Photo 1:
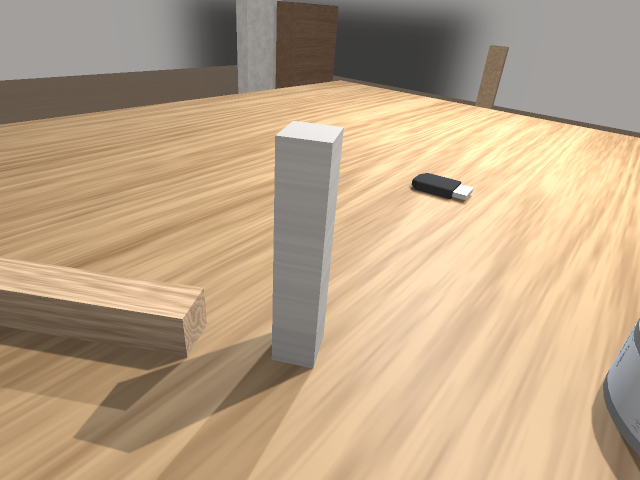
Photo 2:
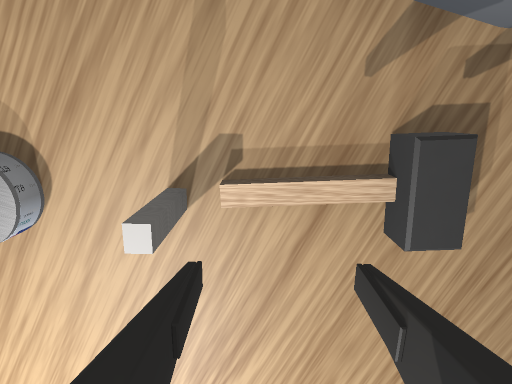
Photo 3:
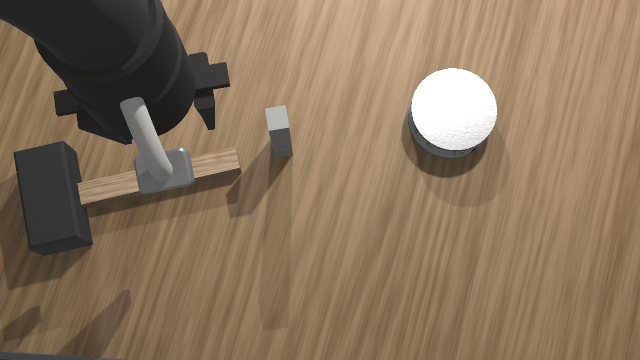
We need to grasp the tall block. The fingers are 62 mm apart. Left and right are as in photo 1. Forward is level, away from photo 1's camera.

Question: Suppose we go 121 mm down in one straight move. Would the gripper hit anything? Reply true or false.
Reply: false
